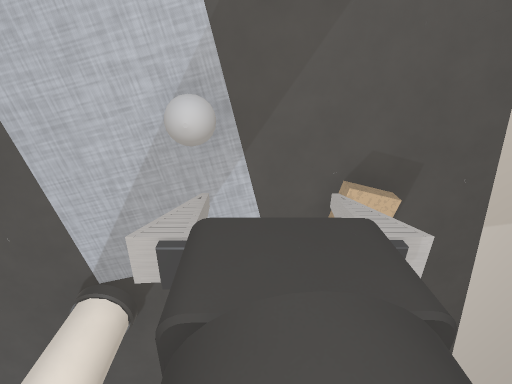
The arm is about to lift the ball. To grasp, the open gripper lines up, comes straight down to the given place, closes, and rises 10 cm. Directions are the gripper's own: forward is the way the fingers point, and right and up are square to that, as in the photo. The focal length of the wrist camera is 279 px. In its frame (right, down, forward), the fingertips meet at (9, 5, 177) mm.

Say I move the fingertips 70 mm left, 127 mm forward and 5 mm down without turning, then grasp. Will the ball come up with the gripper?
No

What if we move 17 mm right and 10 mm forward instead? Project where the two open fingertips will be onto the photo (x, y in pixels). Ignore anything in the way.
(236, 193) and (351, 193)

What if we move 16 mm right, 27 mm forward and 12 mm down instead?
(236, 198) and (339, 198)

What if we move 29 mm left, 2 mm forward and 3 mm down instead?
(164, 201) and (285, 202)

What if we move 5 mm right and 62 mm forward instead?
(224, 167) and (317, 167)
